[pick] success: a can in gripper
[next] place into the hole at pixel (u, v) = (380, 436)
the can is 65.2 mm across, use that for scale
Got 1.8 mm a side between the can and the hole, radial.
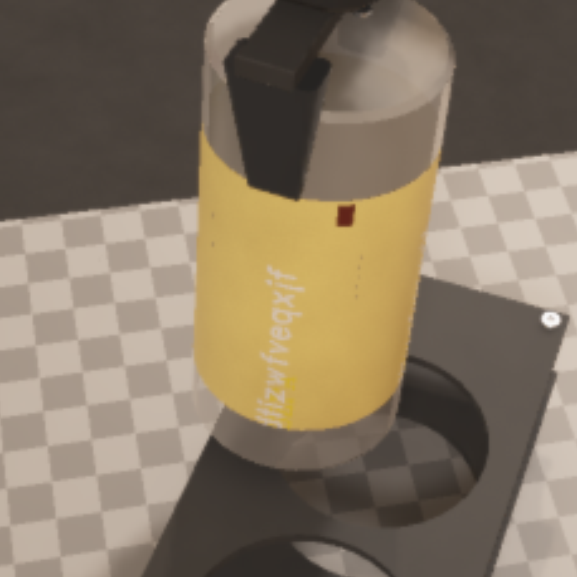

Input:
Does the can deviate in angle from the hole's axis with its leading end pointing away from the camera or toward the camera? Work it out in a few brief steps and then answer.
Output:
If it were straight, the can would be seen about 37° from end-on
It's seen about 43° from end-on
Its back end leans 43 - 37 = 6° away from the camera, so its leading end points toward the camera
Answer: toward
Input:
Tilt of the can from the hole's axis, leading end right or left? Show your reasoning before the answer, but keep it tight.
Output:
Leading end at [295, 395]
50 mm back along its center line: [306, 280]
If it were straight, that would be at [297, 292]
The difference has a component of 8.7 px right
At about 3.4 px/mm, that's 8.7 / 3.4 = 2.6 mm
Its back end leans asin(2.6 / 50) = 3° that way, so its leading end points left
Answer: left
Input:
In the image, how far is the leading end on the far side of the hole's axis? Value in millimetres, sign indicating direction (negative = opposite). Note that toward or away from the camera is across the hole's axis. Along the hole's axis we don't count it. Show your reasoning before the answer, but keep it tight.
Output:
Leading end at [295, 395], hole at [380, 436]
Gap along the axis ≈ 4.8 mm
Pushed straight in, it lands at [295, 405]
Its miss has a component of 26.5 px away from the camera
Scale that way ≈ 2.54 px/mm
Offset = 26.5 / 2.54 = 10.4 mm
Answer: 10.4
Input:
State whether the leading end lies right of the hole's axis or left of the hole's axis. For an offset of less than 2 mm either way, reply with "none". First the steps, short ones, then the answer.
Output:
Leading end at [295, 395], hole at [380, 436]
Gap along the axis ≈ 4.8 mm
Pushed straight in, it lands at [295, 405]
Its miss has a component of 86.7 px left
Scale that way ≈ 3.16 px/mm
Offset = 86.7 / 3.16 = 27.4 mm
Answer: left
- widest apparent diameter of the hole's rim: 218 px
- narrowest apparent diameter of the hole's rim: 176 px
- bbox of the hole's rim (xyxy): [271, 351, 488, 528]
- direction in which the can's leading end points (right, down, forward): [-0.10, 0.70, 0.71]
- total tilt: 6°
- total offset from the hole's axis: 29.4 mm
